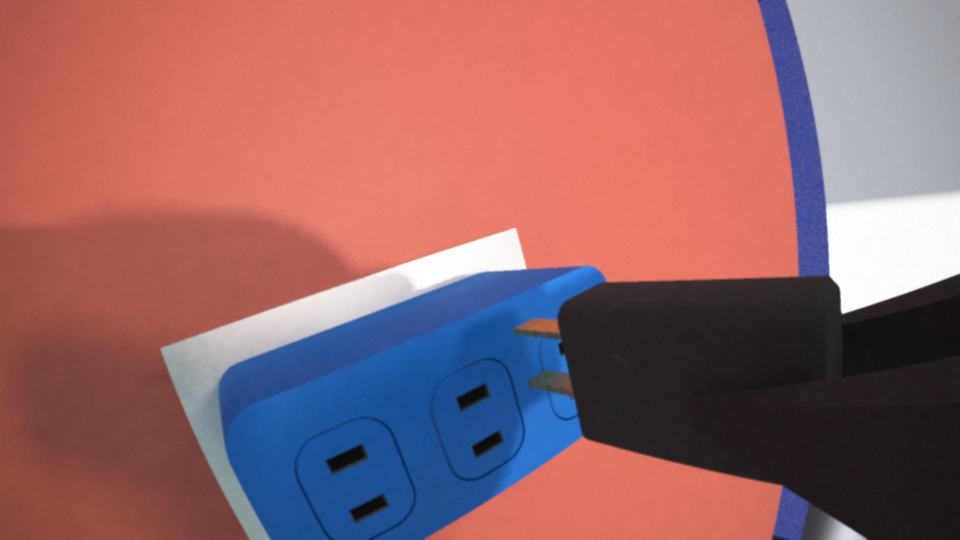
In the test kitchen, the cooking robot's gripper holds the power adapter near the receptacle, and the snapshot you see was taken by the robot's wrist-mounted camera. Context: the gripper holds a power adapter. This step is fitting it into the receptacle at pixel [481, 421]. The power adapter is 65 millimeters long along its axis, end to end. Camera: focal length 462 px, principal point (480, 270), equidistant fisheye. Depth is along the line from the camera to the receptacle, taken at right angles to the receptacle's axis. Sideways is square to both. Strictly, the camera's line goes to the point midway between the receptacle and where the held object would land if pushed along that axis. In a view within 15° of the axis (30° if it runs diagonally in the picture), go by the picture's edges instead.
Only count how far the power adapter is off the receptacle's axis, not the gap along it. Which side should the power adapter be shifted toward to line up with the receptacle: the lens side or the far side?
the lens side
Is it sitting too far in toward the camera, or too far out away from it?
Too far out away from it
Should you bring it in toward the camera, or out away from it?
In toward the camera
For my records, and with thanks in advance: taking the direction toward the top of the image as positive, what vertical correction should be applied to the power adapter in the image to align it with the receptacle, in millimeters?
-18 mm
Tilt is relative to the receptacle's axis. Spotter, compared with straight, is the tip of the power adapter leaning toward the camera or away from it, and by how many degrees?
Toward the camera, 3°
